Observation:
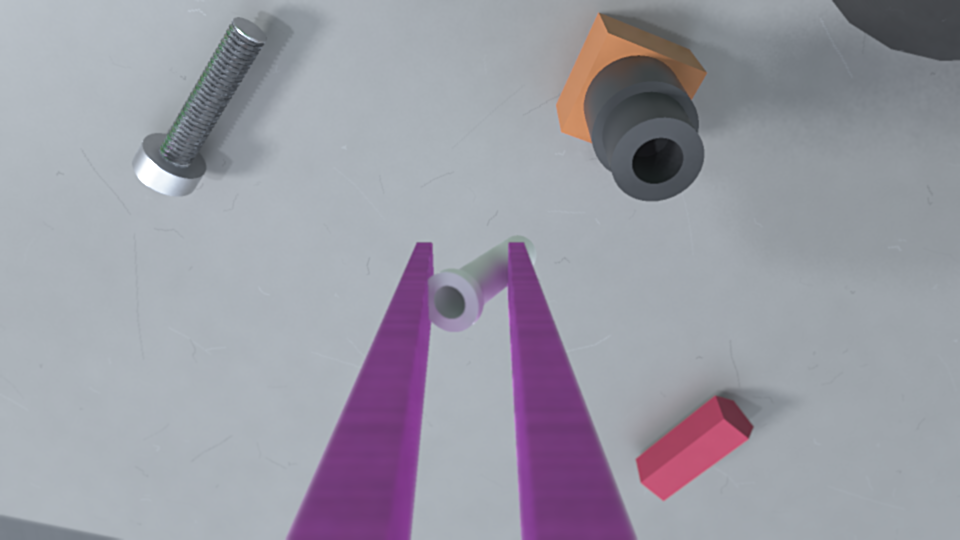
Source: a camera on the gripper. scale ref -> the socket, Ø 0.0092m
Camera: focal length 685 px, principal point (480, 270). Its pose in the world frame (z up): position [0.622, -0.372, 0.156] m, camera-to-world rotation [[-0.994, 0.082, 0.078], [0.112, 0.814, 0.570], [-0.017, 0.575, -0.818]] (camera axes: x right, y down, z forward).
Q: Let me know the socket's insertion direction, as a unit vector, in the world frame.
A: [0.00, 0.00, -1.00]
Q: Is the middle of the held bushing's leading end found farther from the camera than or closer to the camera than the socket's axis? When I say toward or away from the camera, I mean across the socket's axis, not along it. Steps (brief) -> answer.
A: Leading end at (518, 253), socket at (657, 161)
Gap along the axis ≈ 7.7 mm
Pushed straight in, it lands at (517, 231)
Its miss has a component of 36.1 px farther from the camera
Scale that way ≈ 4.64 px/mm
Offset = 36.1 / 4.64 = 7.8 mm
Answer: farther
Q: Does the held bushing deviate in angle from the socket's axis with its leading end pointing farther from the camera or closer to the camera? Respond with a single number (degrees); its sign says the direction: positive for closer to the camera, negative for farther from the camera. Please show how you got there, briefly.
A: Leading end at (518, 253)
20 mm back along its center line: (474, 284)
If it were straight, that would be at (522, 322)
The difference has a component of 38.2 px closer to the camera
At about 5.04 px/mm, that's 38.2 / 5.04 = 7.6 mm
Its rear end leans asin(7.6 / 20) = 22° that way, so its leading end points farther from the camera
Answer: -22
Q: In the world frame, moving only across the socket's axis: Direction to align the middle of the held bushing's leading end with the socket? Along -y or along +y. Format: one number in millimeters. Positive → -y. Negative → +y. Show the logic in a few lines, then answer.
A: Move right ≈ 27.9 mm, along [-0.99, -0.16, 0.00]
Move farther from the camera ≈ -7.8 mm, along [-0.16, 0.99, 0.00]
y: 27.9 × -0.16 + -7.8 × 0.99 = -12.2 mm
Answer: 12.2
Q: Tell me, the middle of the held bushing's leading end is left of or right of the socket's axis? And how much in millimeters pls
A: left, 27.9 mm
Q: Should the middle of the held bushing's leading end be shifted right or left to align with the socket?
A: right
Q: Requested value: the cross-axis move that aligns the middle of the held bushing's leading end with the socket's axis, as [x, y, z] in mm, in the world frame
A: [-26.3, -12.2, 0.0]
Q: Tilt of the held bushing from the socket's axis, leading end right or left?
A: right
